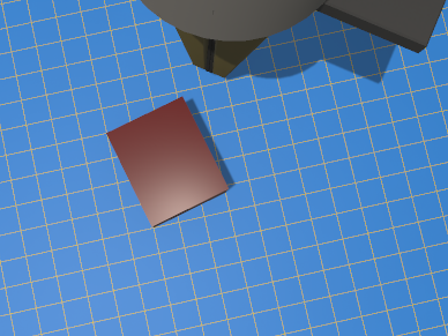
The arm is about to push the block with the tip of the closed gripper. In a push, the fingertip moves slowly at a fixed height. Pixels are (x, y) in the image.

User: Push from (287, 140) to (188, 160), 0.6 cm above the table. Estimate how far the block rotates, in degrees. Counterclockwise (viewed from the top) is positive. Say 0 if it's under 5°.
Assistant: 0
